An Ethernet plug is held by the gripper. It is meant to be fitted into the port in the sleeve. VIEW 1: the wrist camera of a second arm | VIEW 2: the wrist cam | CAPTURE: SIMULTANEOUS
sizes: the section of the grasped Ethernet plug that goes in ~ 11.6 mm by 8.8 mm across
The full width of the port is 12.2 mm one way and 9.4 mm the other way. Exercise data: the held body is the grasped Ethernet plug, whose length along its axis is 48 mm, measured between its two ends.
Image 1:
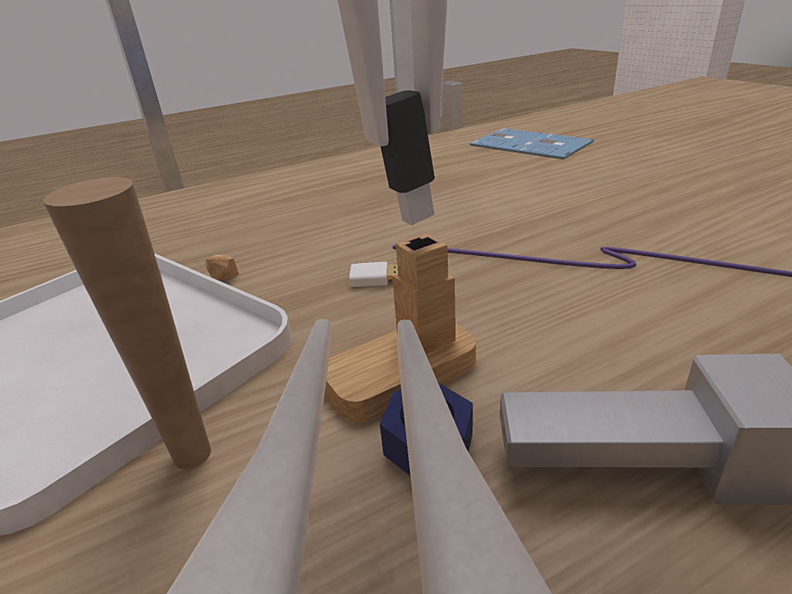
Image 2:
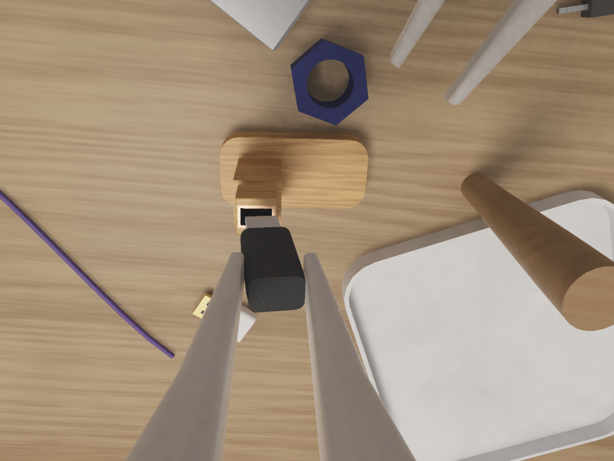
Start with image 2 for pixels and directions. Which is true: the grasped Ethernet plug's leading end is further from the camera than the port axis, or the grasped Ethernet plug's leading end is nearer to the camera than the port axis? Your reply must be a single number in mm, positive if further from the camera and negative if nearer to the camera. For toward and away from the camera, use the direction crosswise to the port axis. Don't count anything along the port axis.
-3
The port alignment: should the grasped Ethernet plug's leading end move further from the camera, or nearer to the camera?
Further
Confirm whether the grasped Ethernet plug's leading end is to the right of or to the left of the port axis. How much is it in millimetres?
Right, 2 mm
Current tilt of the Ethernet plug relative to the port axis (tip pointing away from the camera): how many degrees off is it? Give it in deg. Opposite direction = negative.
-1
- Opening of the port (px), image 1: [421, 243]
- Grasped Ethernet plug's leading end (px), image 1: [418, 218]
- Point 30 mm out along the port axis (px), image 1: [417, 175]
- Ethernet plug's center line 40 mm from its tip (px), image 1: [400, 119]
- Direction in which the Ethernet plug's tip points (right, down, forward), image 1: [0.19, 0.82, 0.54]
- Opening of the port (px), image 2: [256, 216]
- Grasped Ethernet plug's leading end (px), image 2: [261, 224]
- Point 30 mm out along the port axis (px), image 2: [252, 250]
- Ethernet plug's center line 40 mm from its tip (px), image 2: [274, 279]
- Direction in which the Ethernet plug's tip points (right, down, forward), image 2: [-0.17, -0.43, 0.89]
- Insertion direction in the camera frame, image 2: [-0.05, -0.40, 0.91]
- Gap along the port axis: 13 mm
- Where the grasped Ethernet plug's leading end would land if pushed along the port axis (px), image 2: [262, 210]
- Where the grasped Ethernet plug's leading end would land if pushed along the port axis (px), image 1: [420, 247]
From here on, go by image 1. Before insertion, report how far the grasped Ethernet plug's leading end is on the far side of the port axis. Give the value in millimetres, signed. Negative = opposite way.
-4
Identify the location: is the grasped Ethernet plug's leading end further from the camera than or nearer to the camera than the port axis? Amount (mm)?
Nearer, 4 mm
